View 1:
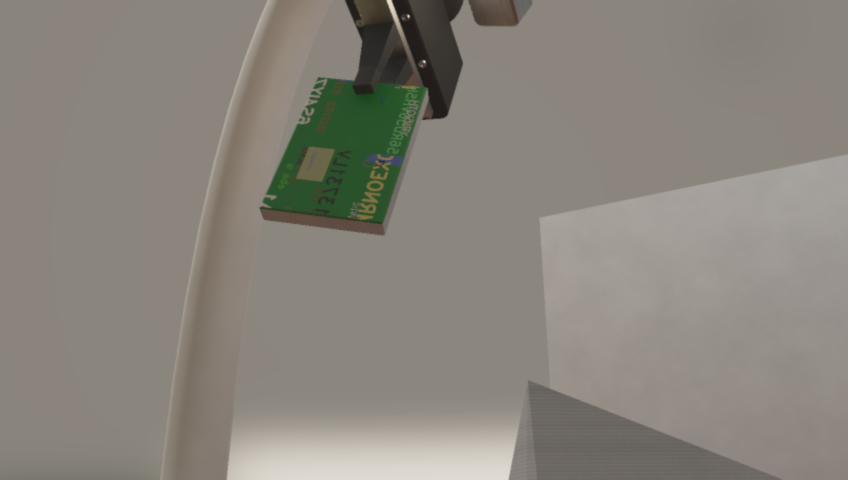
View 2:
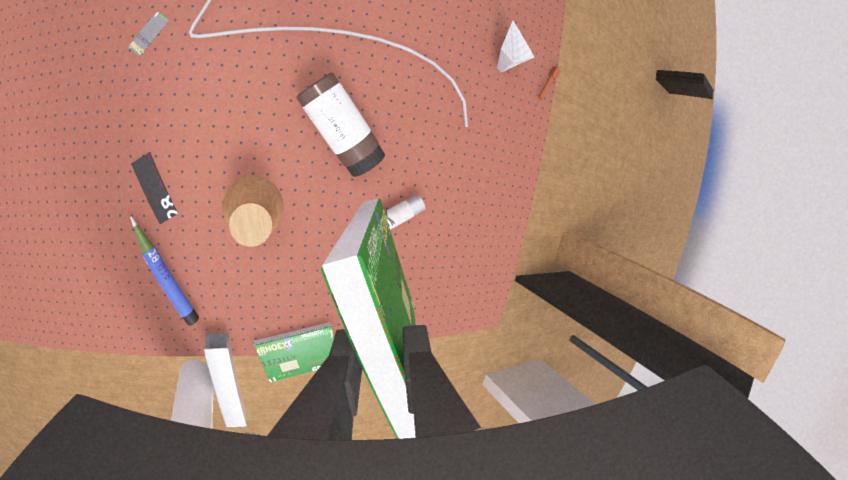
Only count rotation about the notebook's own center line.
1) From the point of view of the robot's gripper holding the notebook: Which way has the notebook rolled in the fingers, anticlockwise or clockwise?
anticlockwise

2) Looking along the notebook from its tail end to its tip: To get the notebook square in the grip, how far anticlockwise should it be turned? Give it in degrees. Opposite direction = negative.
-12.7

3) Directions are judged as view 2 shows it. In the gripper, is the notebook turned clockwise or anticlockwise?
anticlockwise
